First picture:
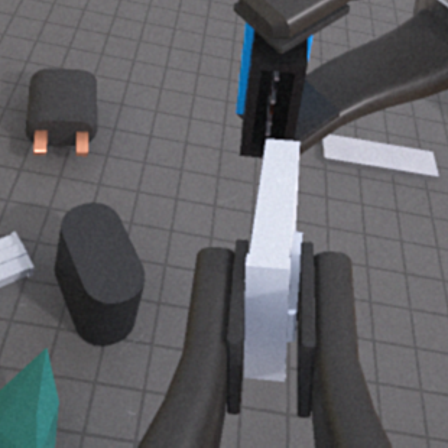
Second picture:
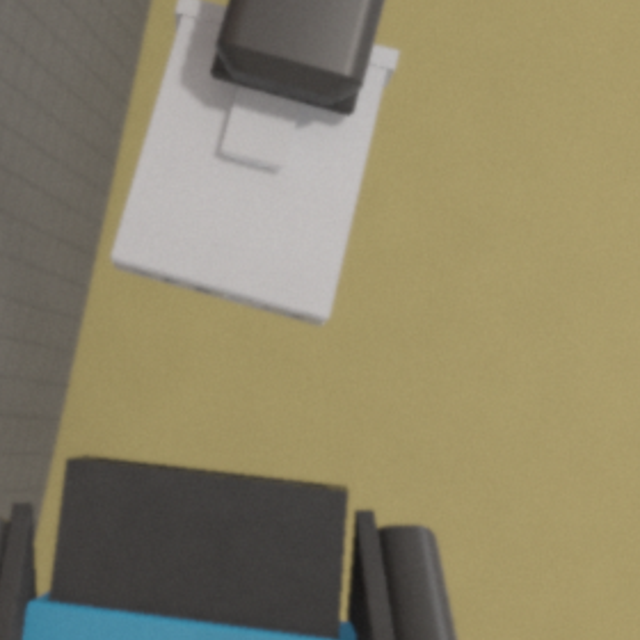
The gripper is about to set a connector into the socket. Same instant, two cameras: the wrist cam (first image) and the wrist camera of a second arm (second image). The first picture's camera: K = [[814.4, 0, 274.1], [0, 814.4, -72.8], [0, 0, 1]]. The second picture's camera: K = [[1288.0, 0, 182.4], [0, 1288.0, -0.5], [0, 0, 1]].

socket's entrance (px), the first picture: (271, 113)
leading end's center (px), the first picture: (281, 188)
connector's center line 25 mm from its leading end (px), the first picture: (267, 311)
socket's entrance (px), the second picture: (210, 472)
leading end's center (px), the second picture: (217, 294)
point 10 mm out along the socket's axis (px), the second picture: (220, 361)
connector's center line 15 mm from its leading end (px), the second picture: (256, 145)
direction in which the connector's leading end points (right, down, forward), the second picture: [-0.27, 0.90, -0.34]
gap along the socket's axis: 16.0 mm
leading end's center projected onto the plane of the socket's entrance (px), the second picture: (200, 472)
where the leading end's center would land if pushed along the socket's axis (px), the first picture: (283, 117)
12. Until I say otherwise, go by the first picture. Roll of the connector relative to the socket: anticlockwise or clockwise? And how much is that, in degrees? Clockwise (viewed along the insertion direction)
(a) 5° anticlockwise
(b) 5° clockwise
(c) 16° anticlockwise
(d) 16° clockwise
a
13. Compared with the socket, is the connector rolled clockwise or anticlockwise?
anticlockwise
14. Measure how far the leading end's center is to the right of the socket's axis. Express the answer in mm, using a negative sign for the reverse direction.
2.2
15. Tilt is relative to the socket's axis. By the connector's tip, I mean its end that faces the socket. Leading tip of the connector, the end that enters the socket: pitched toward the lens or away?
Away
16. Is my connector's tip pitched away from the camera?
Yes.
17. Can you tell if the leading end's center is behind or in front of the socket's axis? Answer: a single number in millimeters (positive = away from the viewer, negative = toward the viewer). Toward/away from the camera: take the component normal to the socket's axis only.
0.9
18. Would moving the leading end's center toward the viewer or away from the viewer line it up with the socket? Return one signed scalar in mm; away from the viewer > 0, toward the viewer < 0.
-0.9
